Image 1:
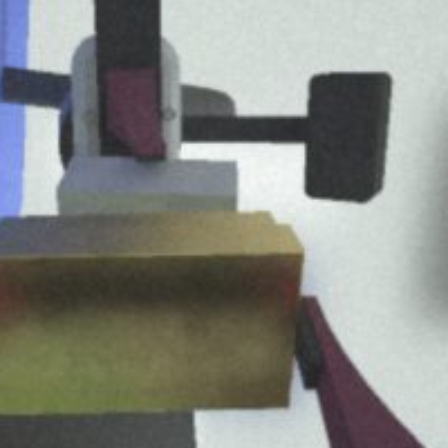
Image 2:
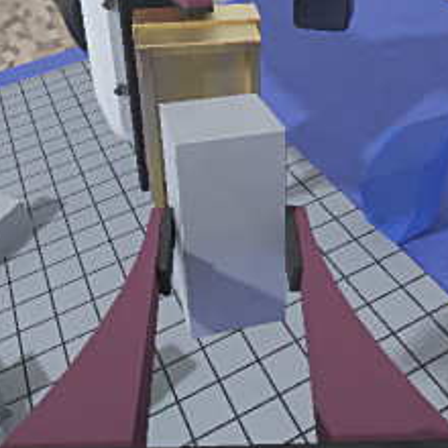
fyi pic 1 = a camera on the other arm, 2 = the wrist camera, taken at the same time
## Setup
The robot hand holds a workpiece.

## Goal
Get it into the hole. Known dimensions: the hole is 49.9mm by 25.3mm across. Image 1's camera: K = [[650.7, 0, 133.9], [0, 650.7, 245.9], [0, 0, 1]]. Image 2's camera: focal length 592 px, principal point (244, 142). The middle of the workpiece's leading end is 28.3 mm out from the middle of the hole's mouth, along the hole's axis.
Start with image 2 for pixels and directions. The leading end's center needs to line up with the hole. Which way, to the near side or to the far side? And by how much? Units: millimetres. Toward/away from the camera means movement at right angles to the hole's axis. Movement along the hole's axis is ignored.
2.5 mm to the far side

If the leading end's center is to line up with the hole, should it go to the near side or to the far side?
far side

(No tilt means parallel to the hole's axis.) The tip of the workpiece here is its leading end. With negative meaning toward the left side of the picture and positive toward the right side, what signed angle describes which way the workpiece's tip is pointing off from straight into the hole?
-8°

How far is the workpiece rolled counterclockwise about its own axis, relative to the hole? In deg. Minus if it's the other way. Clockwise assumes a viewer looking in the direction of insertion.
0

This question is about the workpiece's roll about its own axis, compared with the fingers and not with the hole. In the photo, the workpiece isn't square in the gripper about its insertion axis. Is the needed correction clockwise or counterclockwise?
Clockwise

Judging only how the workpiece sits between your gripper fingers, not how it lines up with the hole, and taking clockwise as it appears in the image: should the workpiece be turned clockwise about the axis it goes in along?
Yes

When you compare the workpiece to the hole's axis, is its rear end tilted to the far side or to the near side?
near side

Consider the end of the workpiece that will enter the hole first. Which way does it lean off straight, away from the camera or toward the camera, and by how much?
Away from the camera, 7°
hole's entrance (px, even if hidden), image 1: (137, 279)
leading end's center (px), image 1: (146, 229)
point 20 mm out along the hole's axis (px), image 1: (136, 242)
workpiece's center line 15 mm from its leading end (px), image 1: (152, 202)
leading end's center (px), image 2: (213, 191)
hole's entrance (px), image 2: (204, 137)
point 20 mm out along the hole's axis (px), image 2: (210, 179)
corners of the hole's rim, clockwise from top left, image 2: (150, 56), (250, 50), (249, 205), (165, 212)
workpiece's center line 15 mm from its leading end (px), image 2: (228, 224)
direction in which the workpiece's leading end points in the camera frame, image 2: [-0.25, -0.39, 0.88]
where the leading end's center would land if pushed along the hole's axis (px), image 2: (204, 129)
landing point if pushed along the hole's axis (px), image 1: (148, 279)

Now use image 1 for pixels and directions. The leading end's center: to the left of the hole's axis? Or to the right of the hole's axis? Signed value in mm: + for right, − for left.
2.6

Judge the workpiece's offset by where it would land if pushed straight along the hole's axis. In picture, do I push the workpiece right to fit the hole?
No

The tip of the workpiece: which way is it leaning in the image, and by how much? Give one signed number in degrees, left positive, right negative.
8°
